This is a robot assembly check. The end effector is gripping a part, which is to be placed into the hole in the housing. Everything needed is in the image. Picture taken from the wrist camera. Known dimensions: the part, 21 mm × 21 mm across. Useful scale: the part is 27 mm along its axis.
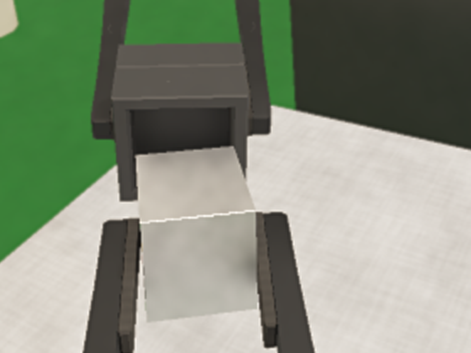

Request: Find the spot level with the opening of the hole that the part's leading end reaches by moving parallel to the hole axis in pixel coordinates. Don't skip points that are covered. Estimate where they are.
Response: [186, 157]

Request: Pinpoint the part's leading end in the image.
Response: [187, 194]

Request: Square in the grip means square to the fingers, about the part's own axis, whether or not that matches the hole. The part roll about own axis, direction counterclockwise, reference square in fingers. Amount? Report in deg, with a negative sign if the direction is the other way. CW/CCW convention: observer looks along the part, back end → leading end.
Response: +1

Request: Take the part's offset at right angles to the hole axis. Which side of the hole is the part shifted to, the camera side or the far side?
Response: The far side, 1.8 mm.

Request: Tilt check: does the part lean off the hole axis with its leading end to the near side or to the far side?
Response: far side

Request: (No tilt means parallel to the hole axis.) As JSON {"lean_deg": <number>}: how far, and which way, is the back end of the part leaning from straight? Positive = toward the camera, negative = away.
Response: {"lean_deg": 14}

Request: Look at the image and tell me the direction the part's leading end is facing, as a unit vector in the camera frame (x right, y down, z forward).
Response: [-0.15, -0.27, 0.95]

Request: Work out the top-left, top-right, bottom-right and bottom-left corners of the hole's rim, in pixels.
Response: [129, 112], [231, 110], [230, 187], [134, 190]

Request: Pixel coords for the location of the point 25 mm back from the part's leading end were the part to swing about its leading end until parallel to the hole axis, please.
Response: [187, 285]

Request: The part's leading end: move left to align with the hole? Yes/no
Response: yes

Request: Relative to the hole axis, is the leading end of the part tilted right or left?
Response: left

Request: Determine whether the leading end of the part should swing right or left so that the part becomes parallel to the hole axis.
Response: right

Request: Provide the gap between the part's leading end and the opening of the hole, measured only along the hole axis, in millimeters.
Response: 12.6 mm

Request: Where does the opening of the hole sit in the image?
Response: [181, 151]

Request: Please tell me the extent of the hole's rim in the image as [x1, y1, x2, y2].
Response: [129, 110, 231, 190]

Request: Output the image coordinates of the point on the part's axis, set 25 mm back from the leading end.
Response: [199, 259]

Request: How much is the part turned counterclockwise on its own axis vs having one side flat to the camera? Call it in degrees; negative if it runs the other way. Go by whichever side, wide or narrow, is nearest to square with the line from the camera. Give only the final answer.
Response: -7

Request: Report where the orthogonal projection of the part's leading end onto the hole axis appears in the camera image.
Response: [181, 188]
